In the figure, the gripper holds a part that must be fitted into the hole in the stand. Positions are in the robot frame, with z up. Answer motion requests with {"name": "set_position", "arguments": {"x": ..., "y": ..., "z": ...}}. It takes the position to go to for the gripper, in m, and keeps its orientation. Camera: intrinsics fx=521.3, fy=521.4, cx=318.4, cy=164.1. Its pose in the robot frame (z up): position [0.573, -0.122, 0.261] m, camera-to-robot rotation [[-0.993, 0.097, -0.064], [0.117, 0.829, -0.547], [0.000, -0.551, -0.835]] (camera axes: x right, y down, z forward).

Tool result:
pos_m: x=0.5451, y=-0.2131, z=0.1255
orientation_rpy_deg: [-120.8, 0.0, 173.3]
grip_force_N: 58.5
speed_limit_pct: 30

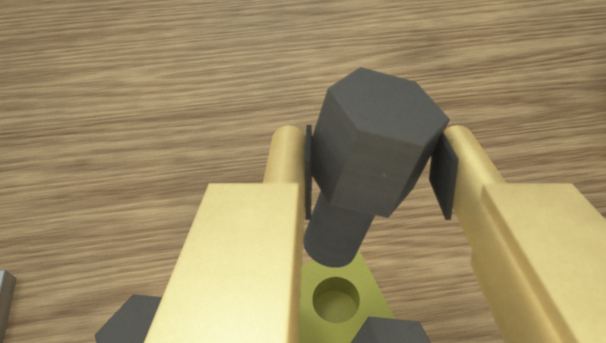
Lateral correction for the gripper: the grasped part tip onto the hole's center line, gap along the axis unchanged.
{"name": "set_position", "arguments": {"x": 0.5405, "y": -0.2135, "z": 0.1255}}

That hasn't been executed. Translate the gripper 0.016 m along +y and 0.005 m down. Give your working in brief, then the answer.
Now at x=0.5451, y=-0.2131, z=0.1255
Move by x=0.0000, y=0.0160, z=-0.0050
x: 0.5451 + 0.0000 = 0.5451
y: -0.2131 + 0.0160 = -0.1971
z: 0.1255 - 0.0050 = 0.1205
=> {"name": "set_position", "arguments": {"x": 0.5451, "y": -0.1971, "z": 0.1205}}

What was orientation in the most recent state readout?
[-120.8, 0.0, 173.3]
